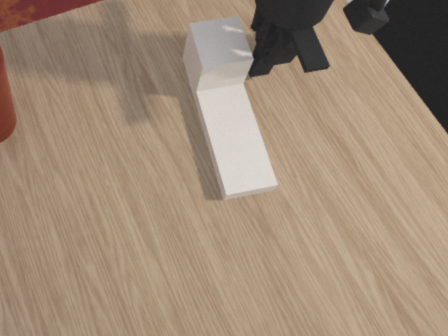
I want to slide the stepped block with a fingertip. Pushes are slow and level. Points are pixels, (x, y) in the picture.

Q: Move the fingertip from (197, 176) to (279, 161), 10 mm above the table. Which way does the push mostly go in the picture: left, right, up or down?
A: right

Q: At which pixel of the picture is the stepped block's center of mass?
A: (222, 88)

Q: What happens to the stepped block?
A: It slides, and turns counterclockwise by about 35° (seen from above).
